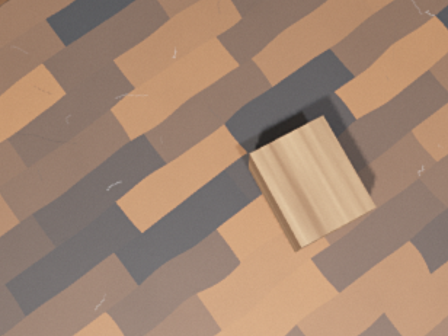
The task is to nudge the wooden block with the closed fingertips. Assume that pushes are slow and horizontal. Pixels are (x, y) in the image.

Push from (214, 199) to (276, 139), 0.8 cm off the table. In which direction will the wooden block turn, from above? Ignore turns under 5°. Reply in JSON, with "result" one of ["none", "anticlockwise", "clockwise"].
{"result": "clockwise"}
